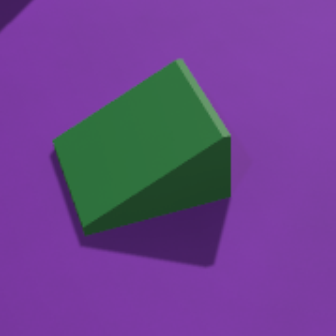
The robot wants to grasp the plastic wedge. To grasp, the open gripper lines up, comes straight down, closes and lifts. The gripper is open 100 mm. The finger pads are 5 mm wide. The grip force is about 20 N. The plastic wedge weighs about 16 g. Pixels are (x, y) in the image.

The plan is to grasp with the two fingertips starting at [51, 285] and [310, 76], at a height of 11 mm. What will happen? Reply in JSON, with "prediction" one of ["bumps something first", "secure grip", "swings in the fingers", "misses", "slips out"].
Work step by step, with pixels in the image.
Way in: clear.
The fingers overlap it by 9 mm from their tips.
They meet a corner or a slope.
That's too steep for friction to hold.
Answer: {"prediction": "slips out"}
